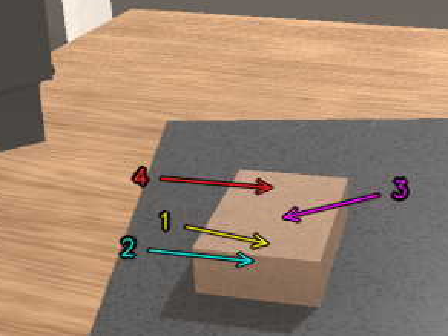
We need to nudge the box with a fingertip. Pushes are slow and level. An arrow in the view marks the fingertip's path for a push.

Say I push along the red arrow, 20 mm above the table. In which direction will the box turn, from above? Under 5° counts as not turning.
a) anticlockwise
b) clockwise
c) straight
b

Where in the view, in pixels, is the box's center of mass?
[275, 232]

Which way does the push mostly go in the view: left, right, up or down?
right

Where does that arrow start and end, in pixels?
From [161, 178] to [269, 187]
